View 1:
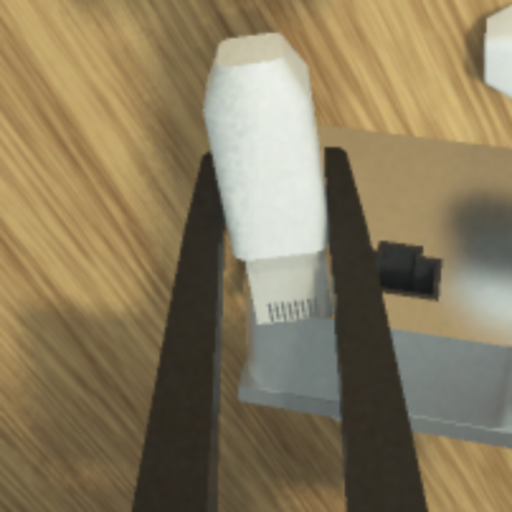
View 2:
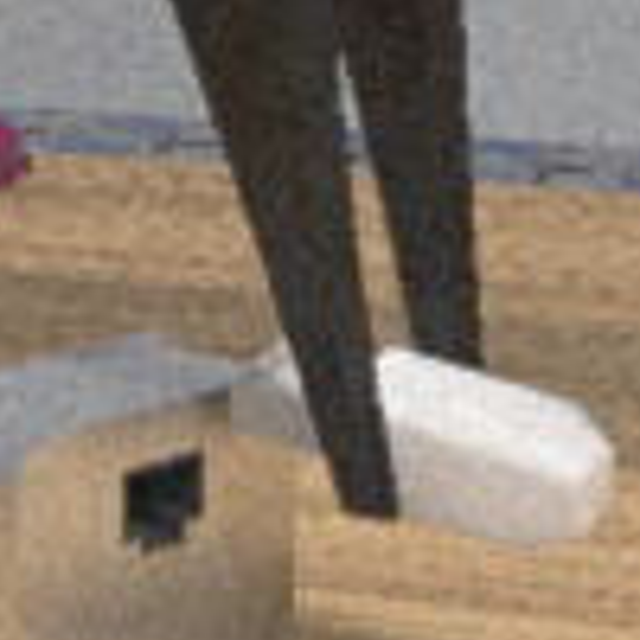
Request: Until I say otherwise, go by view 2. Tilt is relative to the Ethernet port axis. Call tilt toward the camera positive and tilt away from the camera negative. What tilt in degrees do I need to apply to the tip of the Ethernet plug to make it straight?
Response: -11°
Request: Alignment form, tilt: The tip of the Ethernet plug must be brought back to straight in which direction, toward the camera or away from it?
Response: The tip must be brought back 11° away from the camera.
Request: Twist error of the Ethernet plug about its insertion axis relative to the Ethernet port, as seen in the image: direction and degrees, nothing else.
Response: counterclockwise 12°
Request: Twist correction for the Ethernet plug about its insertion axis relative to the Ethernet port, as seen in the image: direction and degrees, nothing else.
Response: clockwise 12°
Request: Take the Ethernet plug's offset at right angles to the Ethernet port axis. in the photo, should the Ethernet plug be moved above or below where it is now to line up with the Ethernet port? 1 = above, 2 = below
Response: 2
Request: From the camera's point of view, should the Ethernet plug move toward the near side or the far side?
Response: Toward the near side.
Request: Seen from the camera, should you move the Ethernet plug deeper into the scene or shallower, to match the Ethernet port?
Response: Shallower
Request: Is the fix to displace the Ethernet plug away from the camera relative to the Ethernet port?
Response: No
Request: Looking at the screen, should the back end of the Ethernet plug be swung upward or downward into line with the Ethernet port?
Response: upward
